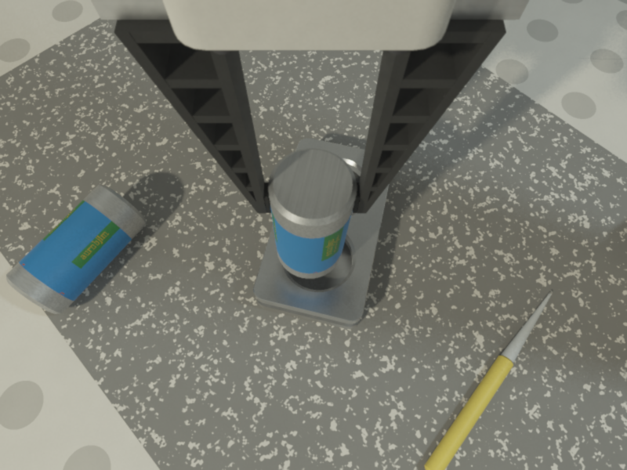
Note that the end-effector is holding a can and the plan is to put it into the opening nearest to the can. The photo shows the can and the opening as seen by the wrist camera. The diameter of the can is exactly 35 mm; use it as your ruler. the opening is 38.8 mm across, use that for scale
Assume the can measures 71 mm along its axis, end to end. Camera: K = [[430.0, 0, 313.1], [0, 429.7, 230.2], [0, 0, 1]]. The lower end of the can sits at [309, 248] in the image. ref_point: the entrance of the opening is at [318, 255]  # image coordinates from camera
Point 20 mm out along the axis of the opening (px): [319, 242]
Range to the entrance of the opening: 24.3 cm
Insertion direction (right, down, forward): [0.00, 0.40, 0.92]
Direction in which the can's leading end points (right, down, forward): [-0.03, 0.40, 0.92]
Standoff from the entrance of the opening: 10.6 mm

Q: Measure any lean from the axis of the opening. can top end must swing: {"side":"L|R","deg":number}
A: {"side":"L","deg":1.6}

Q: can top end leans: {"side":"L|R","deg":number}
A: {"side":"R","deg":1.6}

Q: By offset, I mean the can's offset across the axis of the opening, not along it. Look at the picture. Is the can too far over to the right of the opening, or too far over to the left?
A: left

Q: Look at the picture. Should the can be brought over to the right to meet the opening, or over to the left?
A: right

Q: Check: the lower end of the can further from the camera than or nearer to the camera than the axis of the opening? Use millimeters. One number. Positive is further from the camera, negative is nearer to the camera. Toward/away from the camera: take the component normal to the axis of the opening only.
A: 0.3
